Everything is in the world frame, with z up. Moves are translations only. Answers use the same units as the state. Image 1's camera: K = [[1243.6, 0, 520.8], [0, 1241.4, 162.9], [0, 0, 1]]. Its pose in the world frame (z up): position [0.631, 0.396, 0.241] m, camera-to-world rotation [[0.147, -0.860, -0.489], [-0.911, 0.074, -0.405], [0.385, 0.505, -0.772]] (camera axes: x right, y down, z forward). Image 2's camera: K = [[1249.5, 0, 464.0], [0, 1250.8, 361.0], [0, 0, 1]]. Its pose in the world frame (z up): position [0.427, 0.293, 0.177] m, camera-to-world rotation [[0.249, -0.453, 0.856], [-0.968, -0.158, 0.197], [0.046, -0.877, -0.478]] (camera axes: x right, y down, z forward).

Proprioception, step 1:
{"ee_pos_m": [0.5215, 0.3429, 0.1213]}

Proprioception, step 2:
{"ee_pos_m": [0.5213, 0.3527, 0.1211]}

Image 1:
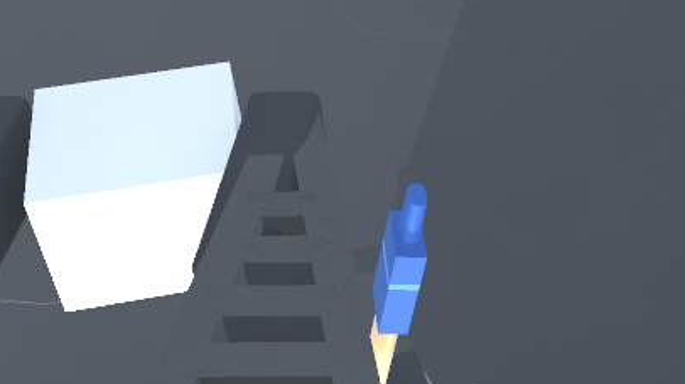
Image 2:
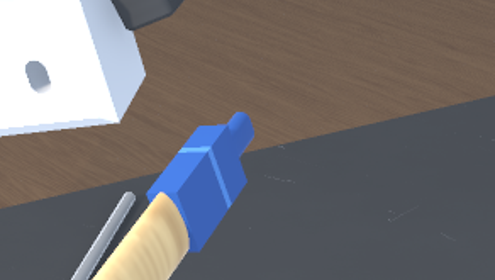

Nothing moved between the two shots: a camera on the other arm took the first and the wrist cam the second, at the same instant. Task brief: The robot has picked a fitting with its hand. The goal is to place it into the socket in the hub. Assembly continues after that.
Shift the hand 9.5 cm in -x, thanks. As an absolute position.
[0.4263, 0.3527, 0.1211]
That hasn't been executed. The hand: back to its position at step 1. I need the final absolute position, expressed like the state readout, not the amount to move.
[0.5215, 0.3429, 0.1213]
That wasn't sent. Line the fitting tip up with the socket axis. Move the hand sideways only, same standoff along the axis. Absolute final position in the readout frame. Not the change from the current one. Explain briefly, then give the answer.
Now at [0.5213, 0.3527, 0.1211]
Move by [-0.0061, 0.0245, 0.0023]
x: 0.5213 - 0.0061 = 0.5152
y: 0.3527 + 0.0245 = 0.3772
z: 0.1211 + 0.0023 = 0.1234
Final answer: [0.5152, 0.3772, 0.1234]
